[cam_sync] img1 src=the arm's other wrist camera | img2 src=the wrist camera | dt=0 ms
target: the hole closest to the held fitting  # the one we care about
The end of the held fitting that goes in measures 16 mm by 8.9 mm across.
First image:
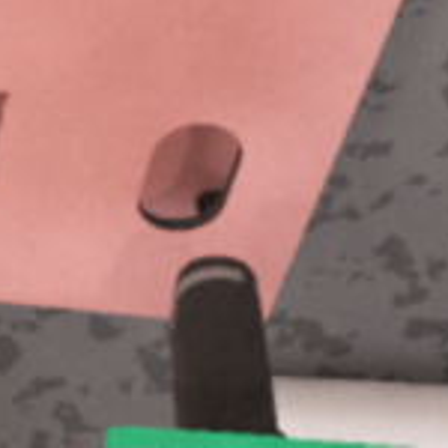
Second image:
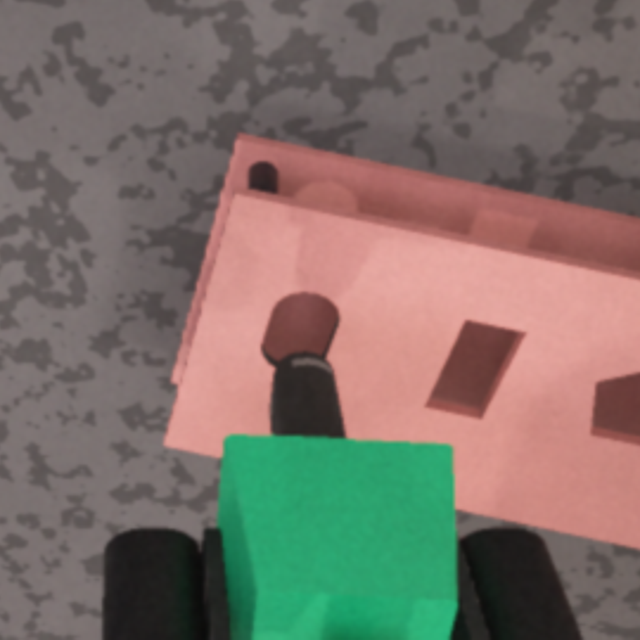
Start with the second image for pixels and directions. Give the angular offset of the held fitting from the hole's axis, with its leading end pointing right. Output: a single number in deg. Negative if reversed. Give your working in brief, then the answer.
Leading end at x=300, y=390
30 mm back along its center line: x=327, y=578
If it were straight, that would be at x=306, y=584
The difference has a component of 21.4 px right
At about 8.46 px/mm, that's 21.4 / 8.46 = 2.5 mm
Its rear end leans asin(2.5 / 30) = 5° that way, so its leading end points left
Final answer: -5
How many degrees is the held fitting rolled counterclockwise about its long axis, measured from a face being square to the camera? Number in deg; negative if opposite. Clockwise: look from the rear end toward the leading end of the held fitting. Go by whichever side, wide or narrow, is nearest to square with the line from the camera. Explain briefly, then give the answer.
Across its leading end, its midline runs from x=271, y=389 to x=329, y=391
Square to the camera, that would run from x=271, y=393 to x=329, y=387
So it's rolled about 11° clockwise
Final answer: -11
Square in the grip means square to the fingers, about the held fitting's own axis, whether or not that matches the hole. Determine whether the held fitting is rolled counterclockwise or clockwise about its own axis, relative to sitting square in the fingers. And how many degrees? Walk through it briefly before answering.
Across its leading end, its midline runs from x=271, y=389 to x=329, y=391
Square in the fingers, that would run from x=271, y=389 to x=329, y=391
So it's rolled about 0°
Final answer: 0°
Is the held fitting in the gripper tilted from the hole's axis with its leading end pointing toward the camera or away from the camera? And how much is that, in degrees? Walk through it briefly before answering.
If it were straight, the held fitting would be seen about 48° from end-on
It's seen about 46° from end-on
Its rear end leans 48 - 46 = 2° toward the camera, so its leading end points away from the camera
Final answer: Away, 2°
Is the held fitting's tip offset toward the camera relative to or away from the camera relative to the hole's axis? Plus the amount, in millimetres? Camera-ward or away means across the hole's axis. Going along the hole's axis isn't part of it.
Toward, 2.8 mm
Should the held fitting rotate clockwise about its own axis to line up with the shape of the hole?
Yes
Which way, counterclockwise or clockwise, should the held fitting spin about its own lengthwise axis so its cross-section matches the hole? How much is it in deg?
Clockwise, 9°
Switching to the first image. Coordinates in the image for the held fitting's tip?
x=212, y=300
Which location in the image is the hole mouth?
x=189, y=179
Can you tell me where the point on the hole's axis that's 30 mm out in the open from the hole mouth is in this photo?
x=238, y=422
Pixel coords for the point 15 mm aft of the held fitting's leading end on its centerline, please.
x=226, y=437
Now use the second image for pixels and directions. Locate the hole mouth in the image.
x=299, y=333
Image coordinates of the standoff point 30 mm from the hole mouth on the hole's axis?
x=305, y=496
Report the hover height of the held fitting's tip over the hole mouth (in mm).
14.3 mm
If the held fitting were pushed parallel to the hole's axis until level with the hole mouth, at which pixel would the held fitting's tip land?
x=298, y=320
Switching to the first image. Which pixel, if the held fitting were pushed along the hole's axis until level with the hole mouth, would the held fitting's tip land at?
x=191, y=195
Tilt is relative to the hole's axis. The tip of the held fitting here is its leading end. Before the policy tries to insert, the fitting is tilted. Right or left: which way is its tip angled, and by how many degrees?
Right, 5 degrees
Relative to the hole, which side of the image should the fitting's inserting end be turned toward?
Left
